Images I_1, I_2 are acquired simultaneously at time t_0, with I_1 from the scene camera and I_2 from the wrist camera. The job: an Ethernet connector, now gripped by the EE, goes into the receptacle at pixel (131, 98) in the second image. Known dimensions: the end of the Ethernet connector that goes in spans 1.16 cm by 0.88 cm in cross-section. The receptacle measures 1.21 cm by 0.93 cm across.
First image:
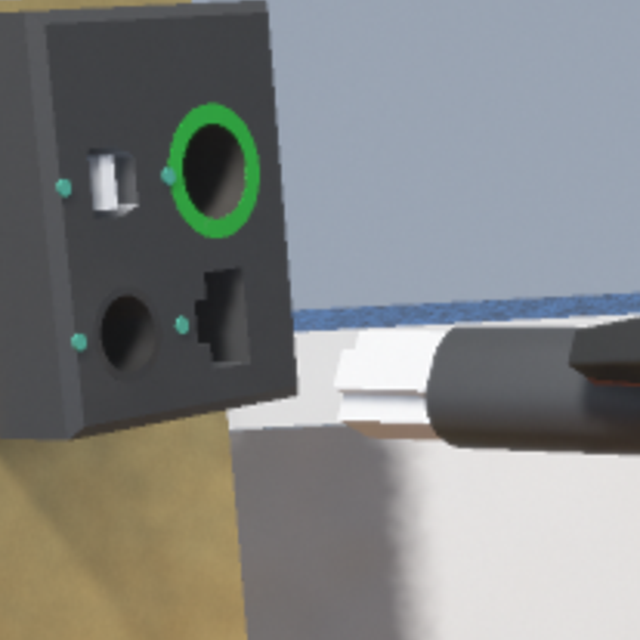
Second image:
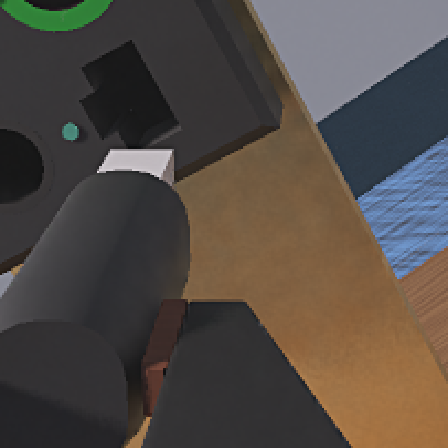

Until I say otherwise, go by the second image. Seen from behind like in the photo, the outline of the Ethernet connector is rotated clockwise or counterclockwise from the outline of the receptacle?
clockwise
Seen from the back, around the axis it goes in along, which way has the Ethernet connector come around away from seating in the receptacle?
Clockwise
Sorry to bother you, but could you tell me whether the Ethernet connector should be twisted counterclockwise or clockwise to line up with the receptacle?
Counterclockwise
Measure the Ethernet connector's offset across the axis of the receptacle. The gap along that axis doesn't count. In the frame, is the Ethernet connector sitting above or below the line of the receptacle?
Below
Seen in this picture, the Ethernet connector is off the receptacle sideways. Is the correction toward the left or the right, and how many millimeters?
Toward the left, 3.9 mm
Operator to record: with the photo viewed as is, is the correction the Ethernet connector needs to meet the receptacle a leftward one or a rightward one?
Leftward
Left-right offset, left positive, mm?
-3.9 mm
